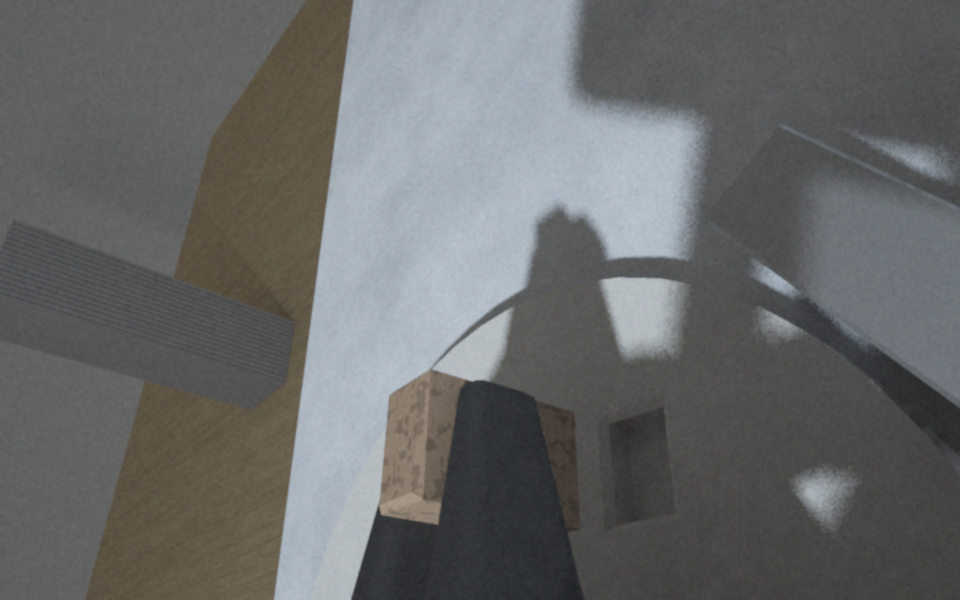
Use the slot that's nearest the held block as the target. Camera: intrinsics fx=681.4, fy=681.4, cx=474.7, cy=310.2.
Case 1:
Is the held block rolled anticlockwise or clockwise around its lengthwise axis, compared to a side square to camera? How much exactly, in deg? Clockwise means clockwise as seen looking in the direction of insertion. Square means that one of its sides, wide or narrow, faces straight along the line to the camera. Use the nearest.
21° anticlockwise
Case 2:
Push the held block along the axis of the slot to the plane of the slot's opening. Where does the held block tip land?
(668, 510)
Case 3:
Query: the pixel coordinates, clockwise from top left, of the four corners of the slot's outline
(603, 422), (658, 404), (670, 512), (610, 523)
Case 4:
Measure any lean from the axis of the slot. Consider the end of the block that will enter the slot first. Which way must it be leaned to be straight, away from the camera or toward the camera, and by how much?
Away from the camera, 5°
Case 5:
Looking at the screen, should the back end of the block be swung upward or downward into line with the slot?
upward
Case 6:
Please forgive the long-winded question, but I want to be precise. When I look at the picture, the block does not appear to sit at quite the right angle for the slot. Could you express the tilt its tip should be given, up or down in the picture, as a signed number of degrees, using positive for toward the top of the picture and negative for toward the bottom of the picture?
-3°
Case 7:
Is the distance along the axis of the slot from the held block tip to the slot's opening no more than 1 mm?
no
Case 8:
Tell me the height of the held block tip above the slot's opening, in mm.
26.7
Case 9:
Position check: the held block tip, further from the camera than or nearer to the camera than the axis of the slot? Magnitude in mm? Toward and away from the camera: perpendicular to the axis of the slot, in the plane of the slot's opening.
9.4 mm nearer
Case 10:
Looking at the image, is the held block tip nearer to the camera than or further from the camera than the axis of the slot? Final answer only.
nearer
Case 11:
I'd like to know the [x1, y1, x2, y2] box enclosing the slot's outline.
[603, 404, 670, 523]
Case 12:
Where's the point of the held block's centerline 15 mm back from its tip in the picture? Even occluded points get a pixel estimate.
(473, 457)
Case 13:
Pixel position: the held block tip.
(557, 477)
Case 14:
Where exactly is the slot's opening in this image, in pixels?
(634, 463)
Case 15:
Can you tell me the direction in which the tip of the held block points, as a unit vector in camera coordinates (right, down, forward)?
[0.82, 0.30, 0.49]
